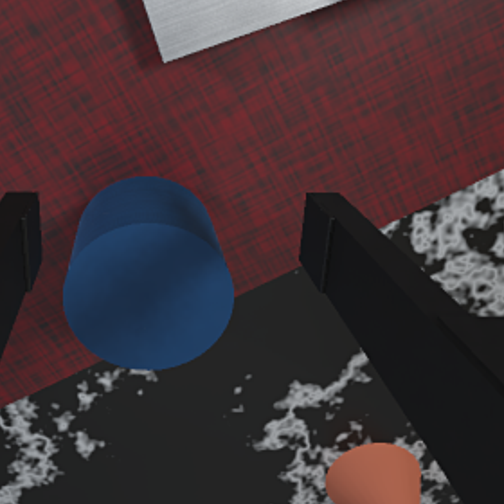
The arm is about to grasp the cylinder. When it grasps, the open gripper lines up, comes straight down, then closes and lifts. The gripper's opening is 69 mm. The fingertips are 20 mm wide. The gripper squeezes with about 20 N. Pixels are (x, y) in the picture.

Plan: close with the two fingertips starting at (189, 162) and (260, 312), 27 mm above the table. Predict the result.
It slips out as the fingers close.
